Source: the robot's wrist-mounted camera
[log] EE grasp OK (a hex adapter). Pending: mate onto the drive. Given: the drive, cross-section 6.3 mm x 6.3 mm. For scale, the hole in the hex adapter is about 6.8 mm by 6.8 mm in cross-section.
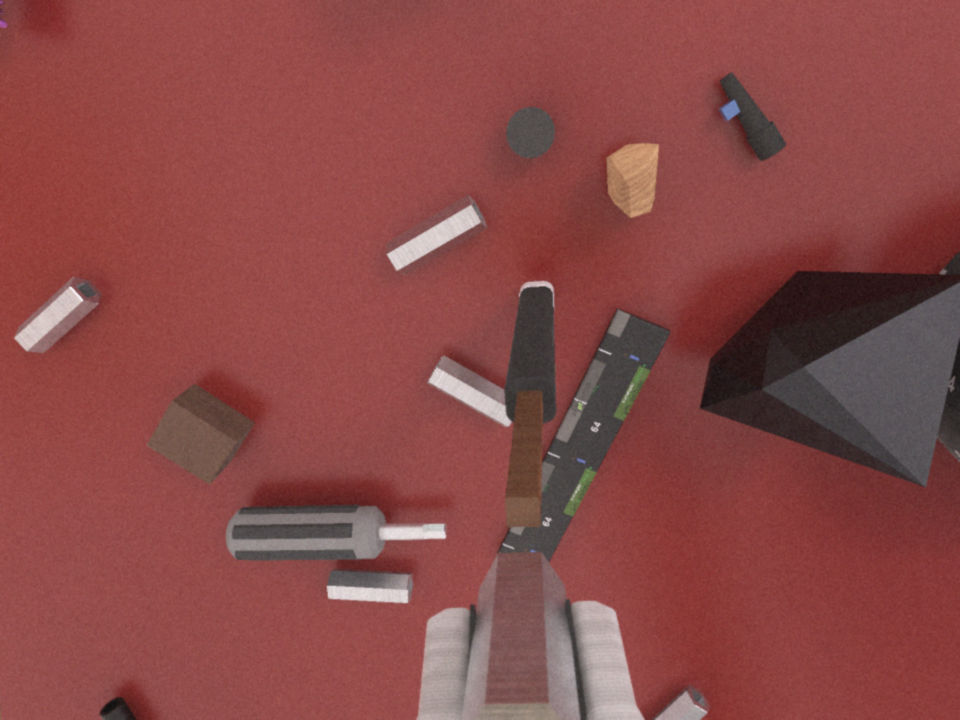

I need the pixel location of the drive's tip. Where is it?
[522, 512]

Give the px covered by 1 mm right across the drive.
5.4

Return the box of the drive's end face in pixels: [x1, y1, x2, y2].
[504, 497, 540, 527]

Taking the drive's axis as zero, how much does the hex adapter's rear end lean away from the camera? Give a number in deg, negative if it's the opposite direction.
-10

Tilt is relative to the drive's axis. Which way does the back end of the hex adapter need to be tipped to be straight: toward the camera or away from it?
The back end needs to be tipped away from the camera.

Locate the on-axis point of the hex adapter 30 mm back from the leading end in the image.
[520, 702]

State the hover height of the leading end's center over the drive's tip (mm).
11.5 mm

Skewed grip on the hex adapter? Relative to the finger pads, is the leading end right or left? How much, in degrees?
Right, 2°

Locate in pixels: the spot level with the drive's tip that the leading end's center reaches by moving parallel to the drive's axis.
[524, 546]

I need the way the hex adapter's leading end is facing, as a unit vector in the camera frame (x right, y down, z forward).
[0.07, -0.17, 0.98]

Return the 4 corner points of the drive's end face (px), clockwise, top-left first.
[504, 497], [539, 497], [540, 526], [507, 527]

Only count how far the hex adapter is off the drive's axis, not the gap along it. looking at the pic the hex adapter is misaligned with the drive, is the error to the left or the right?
to the right

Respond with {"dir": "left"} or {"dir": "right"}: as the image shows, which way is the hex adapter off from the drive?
{"dir": "right"}

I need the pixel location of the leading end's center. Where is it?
[521, 586]

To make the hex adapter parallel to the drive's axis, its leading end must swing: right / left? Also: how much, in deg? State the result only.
Right, 1°

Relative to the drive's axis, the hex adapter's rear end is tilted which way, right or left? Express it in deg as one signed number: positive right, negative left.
1

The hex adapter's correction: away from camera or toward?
Toward the camera.
